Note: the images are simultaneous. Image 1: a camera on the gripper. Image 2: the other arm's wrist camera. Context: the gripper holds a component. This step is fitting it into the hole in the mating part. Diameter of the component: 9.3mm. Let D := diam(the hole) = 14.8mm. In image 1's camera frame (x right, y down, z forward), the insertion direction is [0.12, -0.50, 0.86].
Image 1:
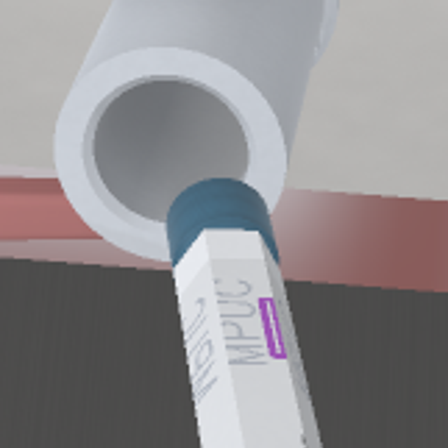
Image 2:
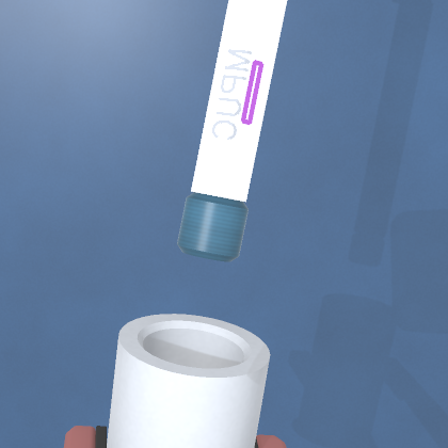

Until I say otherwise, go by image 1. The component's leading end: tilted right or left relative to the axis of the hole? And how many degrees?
Left, 14°
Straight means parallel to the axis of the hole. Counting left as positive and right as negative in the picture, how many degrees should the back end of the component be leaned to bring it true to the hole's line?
14°
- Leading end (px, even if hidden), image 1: (216, 217)
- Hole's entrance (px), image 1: (169, 157)
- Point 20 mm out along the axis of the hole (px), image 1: (135, 254)
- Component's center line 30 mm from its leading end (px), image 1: (255, 411)
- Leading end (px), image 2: (206, 256)
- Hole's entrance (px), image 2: (194, 343)
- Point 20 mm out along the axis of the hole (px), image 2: (212, 209)
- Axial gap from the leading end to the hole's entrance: 11 mm
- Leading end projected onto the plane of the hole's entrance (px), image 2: (196, 327)
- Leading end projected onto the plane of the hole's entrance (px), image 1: (232, 164)
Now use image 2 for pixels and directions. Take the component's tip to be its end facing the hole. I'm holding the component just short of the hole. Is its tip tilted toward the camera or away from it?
Toward the camera.
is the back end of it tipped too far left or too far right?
right
